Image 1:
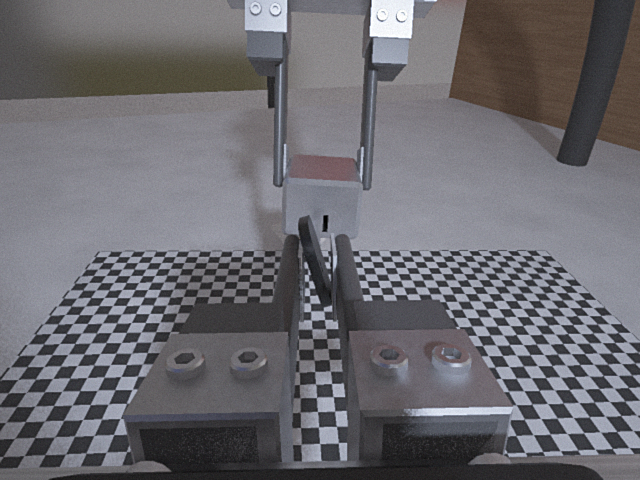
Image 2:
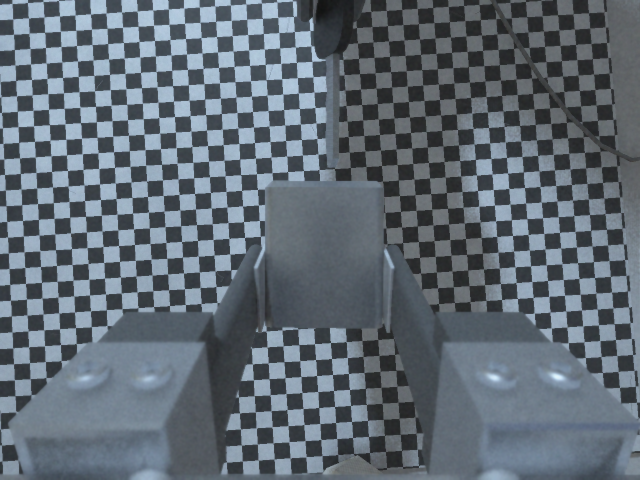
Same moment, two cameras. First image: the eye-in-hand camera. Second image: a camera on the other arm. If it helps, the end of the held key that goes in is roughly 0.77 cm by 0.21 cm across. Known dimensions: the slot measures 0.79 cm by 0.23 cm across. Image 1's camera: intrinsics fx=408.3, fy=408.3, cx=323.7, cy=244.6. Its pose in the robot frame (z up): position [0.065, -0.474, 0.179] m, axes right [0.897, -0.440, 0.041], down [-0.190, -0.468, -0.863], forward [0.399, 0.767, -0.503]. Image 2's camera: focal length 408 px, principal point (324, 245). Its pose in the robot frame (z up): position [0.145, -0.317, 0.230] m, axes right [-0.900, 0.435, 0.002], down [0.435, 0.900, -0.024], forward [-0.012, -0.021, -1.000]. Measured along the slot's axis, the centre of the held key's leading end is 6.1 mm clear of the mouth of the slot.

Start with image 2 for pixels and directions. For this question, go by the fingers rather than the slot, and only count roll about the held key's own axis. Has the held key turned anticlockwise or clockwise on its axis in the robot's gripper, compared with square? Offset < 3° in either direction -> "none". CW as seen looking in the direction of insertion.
anticlockwise
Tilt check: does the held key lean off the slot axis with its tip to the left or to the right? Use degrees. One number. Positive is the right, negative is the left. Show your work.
Tip at (331, 167)
30 mm back along its center line: (331, 65)
If it were straight, that would be at (332, 71)
The difference has a component of 0.9 px to the left
At about 3.25 px/mm, that's 0.9 / 3.25 = 0.3 mm
Its back end leans asin(0.3 / 30) = 1° that way, so its tip points to the right
Answer: 1
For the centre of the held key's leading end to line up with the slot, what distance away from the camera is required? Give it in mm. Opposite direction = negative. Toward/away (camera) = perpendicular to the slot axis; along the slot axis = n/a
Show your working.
Image 2: tip at (331, 167), slot at (319, 186)
Image 1: tip at (316, 228), slot at (325, 223)
Let g be the gap along the axis, d the offset away from image 2's camera, and s the offset to the right in image 2
s ≈ 3.9 mm
In image 2 it looks 6.1 mm out along the axis: 1.0 g - 0.1 d = 6.1
In image 1 it looks 1.9 mm out along the axis: 0.4 g + 0.92 d - 0.05 s = 1.9
Solving: g = 6.1 mm, d = -0.4 mm
Answer: 0.4
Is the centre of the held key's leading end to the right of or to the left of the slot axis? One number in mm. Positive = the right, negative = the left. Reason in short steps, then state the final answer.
Tip at (331, 167), slot at (319, 186)
Gap along the axis ≈ 6.1 mm
Pushed straight in, it lands at (331, 186)
Its miss has a component of 12.3 px to the right
Scale that way ≈ 3.13 px/mm
Offset = 12.3 / 3.13 = 3.9 mm
Answer: 3.9
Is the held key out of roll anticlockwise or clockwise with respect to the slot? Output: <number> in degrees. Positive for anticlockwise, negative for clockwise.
20
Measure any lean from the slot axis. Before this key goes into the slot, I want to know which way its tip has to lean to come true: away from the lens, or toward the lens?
Toward the lens
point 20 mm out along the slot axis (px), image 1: (325, 244)
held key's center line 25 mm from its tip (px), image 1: (316, 243)
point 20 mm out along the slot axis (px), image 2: (319, 123)
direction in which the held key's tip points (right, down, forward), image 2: [0.00, 0.97, 0.25]
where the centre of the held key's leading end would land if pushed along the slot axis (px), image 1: (316, 222)
